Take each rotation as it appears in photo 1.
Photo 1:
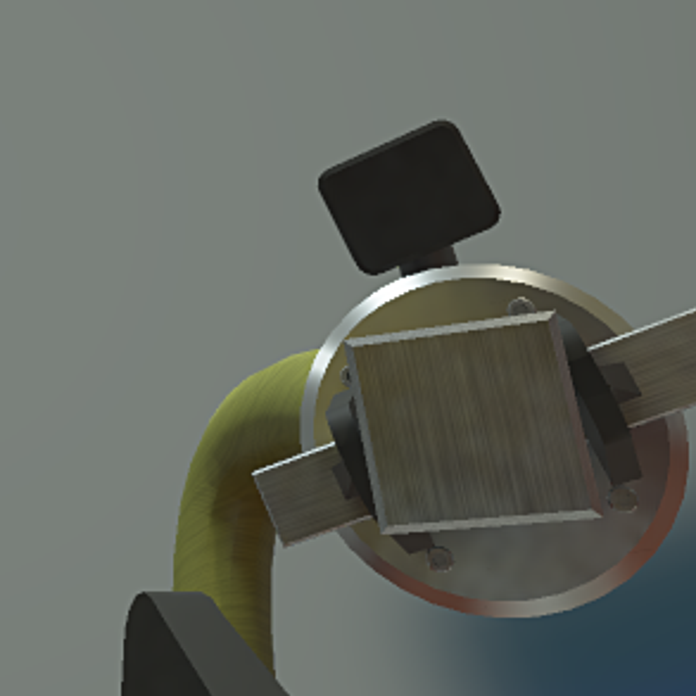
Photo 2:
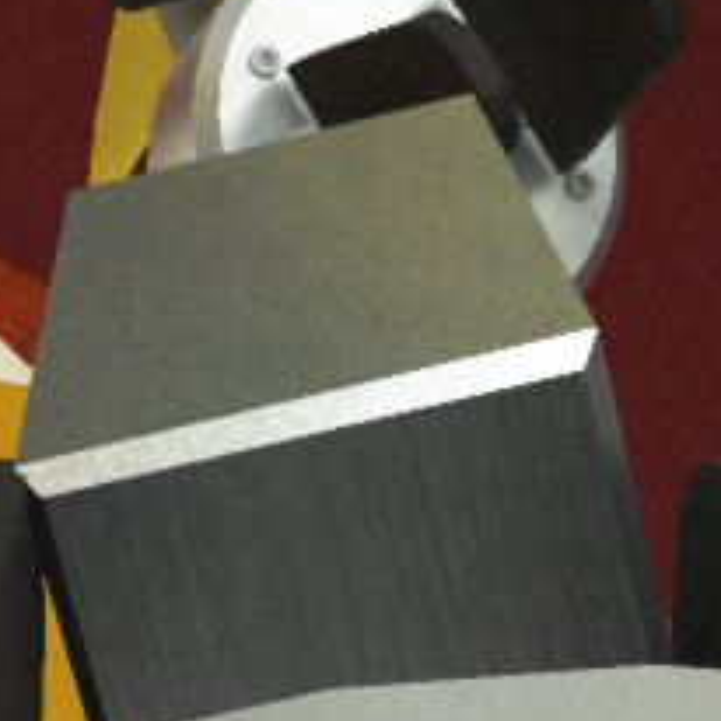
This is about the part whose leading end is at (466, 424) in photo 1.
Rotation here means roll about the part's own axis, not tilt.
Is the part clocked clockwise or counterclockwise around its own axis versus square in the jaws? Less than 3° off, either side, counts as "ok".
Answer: clockwise
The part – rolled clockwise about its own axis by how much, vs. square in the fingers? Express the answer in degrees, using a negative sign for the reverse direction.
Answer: 14
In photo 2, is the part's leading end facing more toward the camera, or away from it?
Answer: away
